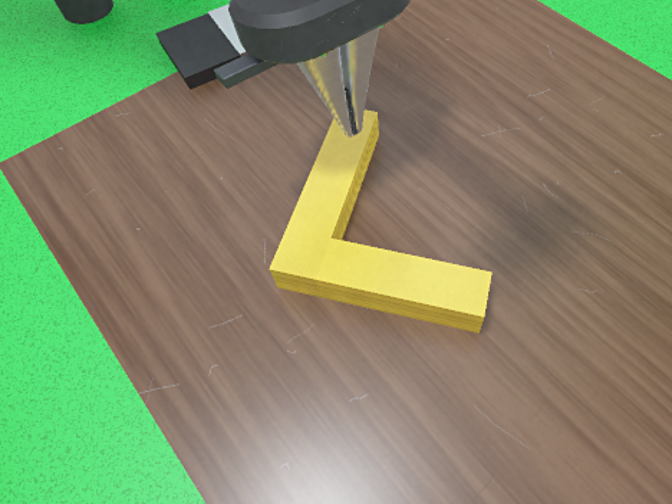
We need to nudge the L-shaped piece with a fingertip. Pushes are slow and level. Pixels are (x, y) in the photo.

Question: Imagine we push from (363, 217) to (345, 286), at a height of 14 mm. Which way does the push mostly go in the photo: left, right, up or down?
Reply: down

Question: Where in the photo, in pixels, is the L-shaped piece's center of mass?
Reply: (359, 229)

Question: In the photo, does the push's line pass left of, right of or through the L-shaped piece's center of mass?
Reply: Through it

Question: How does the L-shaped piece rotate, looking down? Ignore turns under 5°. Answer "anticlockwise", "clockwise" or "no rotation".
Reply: no rotation
